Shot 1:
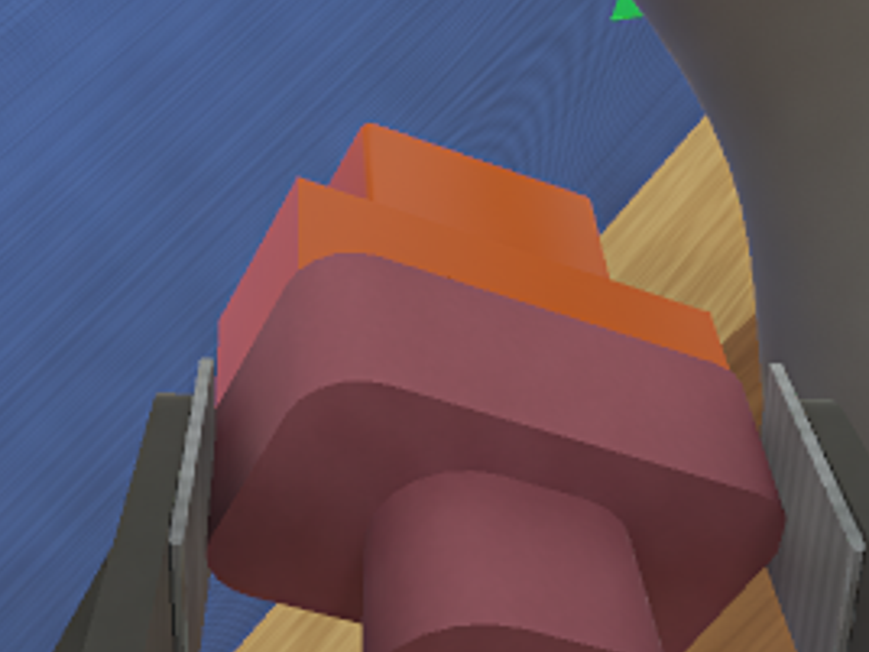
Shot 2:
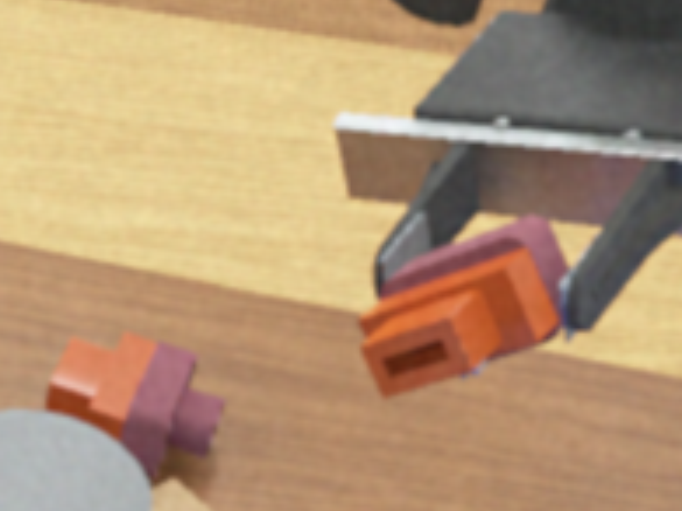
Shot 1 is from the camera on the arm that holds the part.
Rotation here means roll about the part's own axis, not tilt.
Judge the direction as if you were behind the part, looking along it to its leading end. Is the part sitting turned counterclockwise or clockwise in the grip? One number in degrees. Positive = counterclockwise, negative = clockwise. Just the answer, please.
-24

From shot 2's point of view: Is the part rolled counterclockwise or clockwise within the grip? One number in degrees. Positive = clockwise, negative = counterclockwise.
-24

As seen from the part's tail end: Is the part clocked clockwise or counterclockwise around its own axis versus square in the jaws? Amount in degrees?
clockwise, 24°
